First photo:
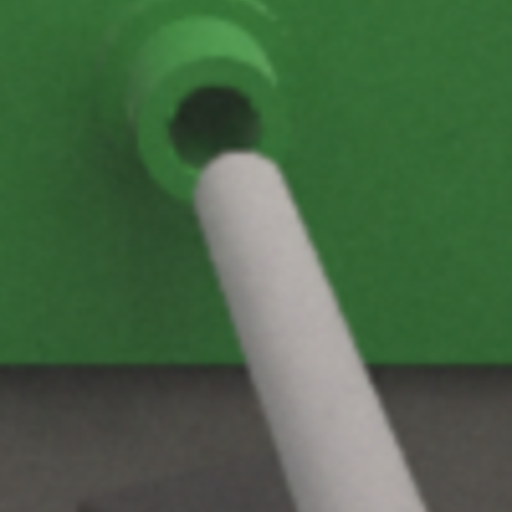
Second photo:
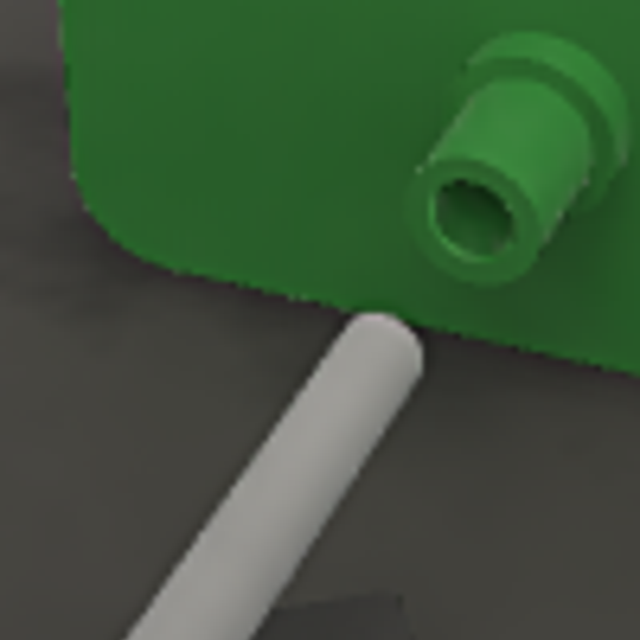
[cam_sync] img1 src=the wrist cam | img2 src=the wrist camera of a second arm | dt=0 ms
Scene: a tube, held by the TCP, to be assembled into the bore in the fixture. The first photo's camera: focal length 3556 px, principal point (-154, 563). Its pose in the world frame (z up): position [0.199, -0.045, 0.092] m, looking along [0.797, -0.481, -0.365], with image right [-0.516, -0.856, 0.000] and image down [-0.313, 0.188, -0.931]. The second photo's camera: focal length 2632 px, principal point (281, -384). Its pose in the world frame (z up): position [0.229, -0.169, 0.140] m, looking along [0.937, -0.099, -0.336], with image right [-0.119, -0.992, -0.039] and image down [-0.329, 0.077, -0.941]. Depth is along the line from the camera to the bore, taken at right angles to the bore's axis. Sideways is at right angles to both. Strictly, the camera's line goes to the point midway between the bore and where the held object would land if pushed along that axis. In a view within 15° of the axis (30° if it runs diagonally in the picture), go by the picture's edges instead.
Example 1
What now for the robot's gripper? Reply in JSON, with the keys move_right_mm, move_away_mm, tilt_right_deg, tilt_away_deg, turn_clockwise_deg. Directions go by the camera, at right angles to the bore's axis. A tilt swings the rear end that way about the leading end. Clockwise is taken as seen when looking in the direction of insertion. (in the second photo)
{"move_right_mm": 0.1, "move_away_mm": 0.1, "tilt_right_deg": 0, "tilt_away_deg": 0, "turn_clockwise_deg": 0}

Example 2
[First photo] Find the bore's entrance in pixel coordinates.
(214, 131)

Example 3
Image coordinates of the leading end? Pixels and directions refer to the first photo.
(240, 196)

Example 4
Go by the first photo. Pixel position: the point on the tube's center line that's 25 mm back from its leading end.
(281, 304)

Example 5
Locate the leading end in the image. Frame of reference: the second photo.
(383, 351)

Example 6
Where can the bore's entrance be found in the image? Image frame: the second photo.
(472, 221)

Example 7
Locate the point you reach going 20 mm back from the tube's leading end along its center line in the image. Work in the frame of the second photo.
(268, 522)

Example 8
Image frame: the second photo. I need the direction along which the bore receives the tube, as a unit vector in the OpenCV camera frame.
[0.41, -0.32, 0.85]

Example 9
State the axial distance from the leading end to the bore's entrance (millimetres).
18

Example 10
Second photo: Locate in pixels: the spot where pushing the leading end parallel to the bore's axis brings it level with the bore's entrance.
(472, 219)

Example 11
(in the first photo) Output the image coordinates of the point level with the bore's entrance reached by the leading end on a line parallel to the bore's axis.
(214, 129)
